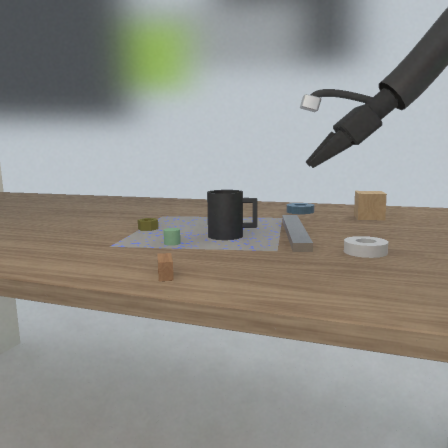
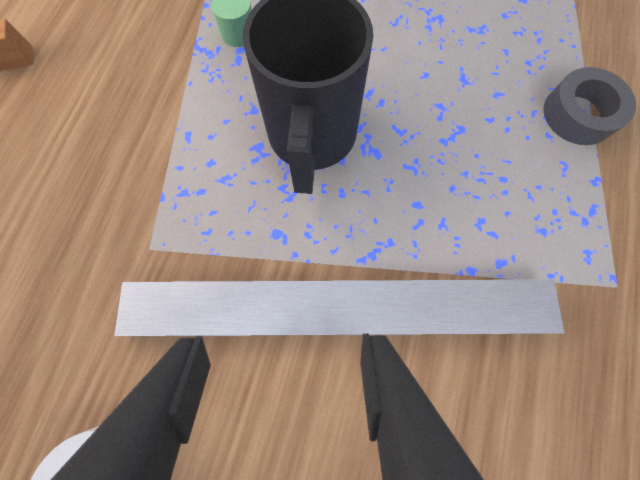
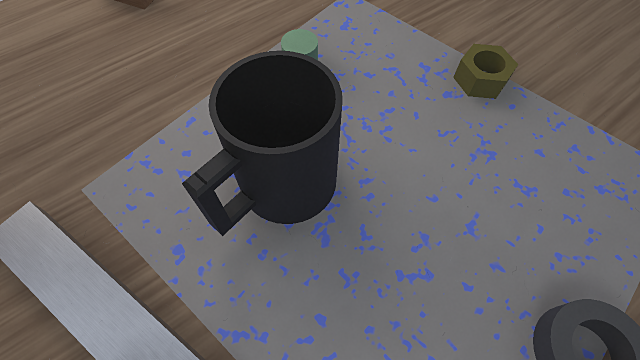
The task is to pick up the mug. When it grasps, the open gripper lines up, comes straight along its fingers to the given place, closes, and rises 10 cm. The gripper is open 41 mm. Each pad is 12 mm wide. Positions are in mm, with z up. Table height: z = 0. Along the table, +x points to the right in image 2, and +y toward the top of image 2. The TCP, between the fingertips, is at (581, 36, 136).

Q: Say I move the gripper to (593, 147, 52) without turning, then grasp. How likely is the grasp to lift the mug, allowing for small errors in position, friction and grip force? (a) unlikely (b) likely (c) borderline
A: c

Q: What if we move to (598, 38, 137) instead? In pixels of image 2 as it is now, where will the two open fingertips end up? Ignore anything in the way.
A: (270, 342) and (426, 340)
